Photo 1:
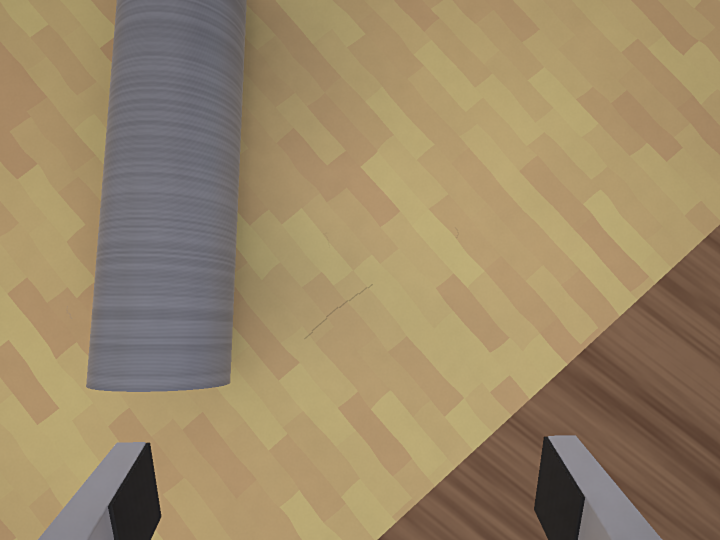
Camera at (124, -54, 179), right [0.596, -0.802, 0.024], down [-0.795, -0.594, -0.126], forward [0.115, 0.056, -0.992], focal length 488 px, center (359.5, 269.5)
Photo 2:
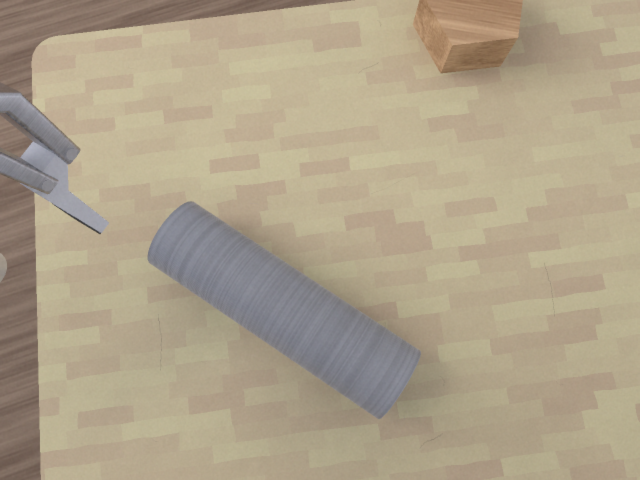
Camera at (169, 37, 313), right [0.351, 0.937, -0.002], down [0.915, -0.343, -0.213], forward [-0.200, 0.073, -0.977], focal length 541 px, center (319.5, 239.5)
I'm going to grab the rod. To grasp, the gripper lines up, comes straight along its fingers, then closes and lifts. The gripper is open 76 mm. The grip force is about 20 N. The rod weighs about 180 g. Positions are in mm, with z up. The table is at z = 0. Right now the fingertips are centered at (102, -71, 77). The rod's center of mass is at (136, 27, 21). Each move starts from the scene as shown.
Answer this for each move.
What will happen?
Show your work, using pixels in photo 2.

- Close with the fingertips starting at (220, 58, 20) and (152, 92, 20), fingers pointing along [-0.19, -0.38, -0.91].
Open fingertips: (395, 439) and (404, 292)
Their height above the table: 20 mm
Way in: clear.
The fingers overlap it by 20 mm from their tips.
They meet a corner or a slope.
That's too steep for friction to hold.
Answer: It slips out as the fingers close.

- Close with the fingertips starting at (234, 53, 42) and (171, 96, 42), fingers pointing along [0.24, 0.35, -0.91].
Open fingertips: (402, 477) and (435, 319)
Their height above the table: 42 mm
Way in: clear.
The fingers overlap it by 4 mm from their tips.
They meet a corner or a slope.
That's too steep for friction to hold.
Answer: It slips out of the fingers as they lift.

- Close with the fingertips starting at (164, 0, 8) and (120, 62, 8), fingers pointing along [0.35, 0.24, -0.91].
Open fingertips: (254, 373) and (332, 260)
Their height above the table: 8 mm
Way in: clear.
The fingers overlap it by 41 mm from their tips.
Width at the pads: 41 mm
Once gripped, the pads press on it head-on.
Weight: about 180 g
Center of mass: (282, 306)
The pads can hold that.
Answer: It's held firmly, and lifts cleanly.

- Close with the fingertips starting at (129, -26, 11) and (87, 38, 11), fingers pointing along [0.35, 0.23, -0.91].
Open fingertips: (189, 328) and (272, 220)
Their height above the table: 11 mm
Way in: clear.
The fingers overlap it by 37 mm from their tips.
Width at the pads: 42 mm
Once gripped, the pads press on it head-on.
Weight: about 180 g
Center of mass: (282, 306)
The pads can hold that.
Answer: It's held firmly, and lifts cleanly.

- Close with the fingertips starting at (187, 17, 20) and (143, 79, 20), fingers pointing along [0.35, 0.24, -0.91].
Open fingertips: (297, 404) and (377, 285)
Their height above the table: 20 mm
Way in: clear.
The fingers overlap it by 28 mm from their tips.
Width at the pads: 41 mm
Once gripped, the pads press on it head-on.
Weight: about 180 g
Center of mass: (282, 306)
The pads can hold that.
Answer: It's held firmly, and lifts cleanly.
